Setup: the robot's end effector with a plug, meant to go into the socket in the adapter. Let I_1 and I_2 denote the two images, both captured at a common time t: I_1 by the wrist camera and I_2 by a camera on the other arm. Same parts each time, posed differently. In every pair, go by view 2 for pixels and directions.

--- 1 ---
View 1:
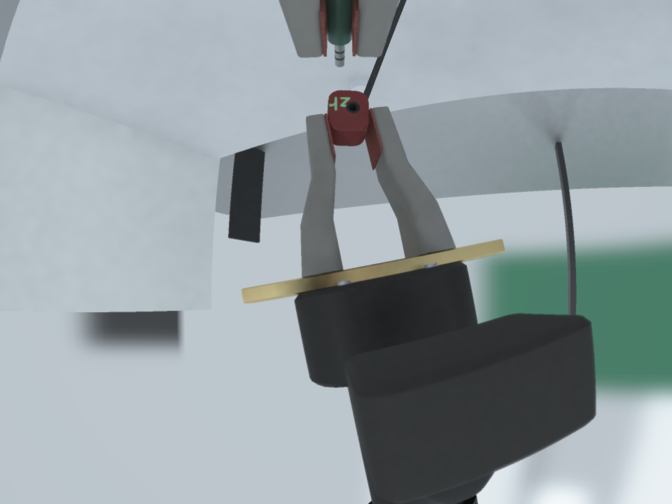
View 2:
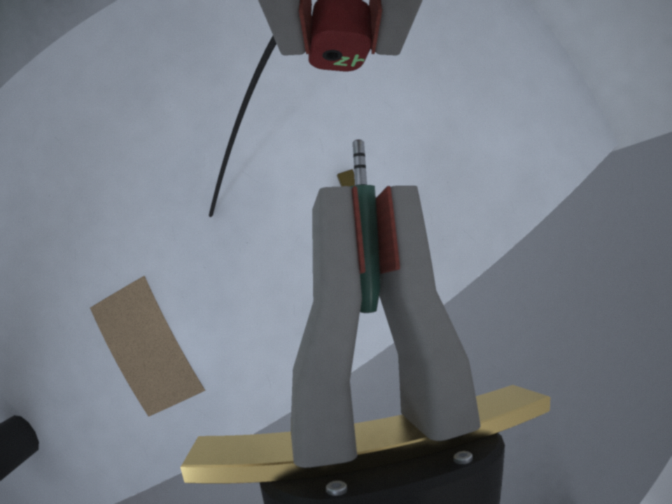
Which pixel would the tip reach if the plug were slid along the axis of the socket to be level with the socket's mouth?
[356, 58]

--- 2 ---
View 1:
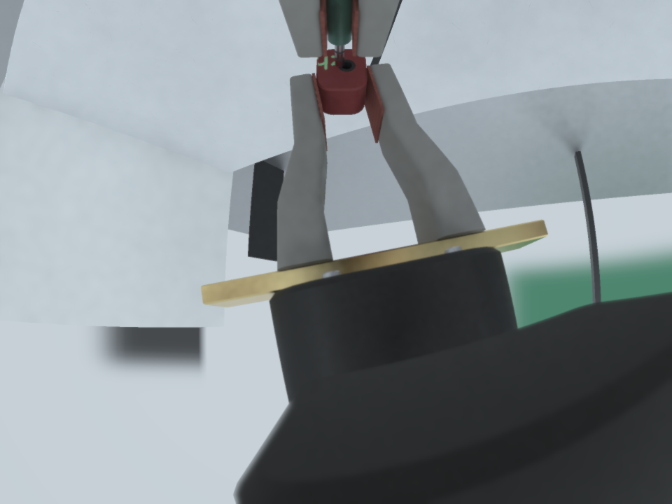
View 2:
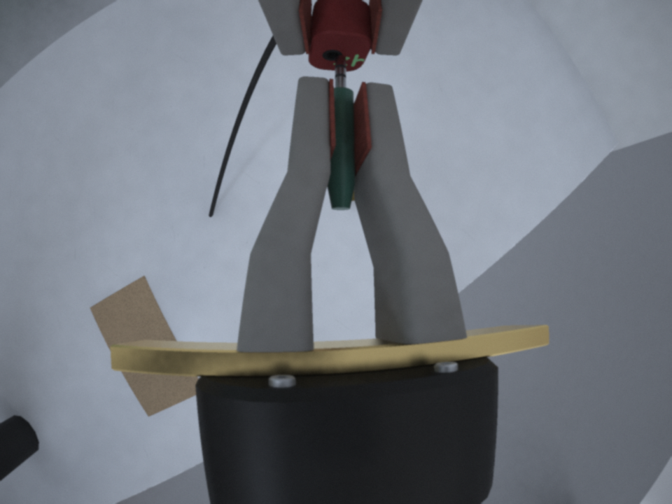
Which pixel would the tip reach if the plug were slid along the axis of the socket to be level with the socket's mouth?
[340, 56]
